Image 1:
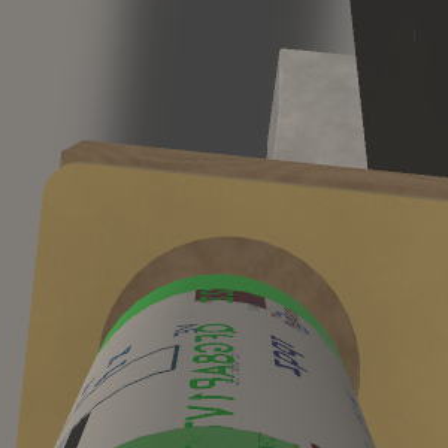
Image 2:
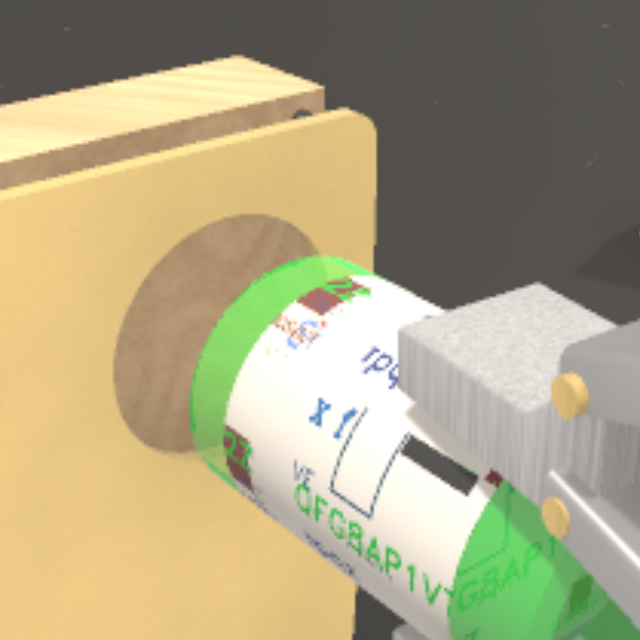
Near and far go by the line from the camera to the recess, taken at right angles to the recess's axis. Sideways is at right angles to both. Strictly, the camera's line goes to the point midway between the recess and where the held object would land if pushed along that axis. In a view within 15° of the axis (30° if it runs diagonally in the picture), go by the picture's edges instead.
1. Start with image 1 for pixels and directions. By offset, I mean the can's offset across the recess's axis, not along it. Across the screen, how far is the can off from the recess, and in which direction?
1 mm to the left

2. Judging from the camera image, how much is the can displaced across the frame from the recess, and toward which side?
1 mm toward the left

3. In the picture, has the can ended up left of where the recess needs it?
Yes
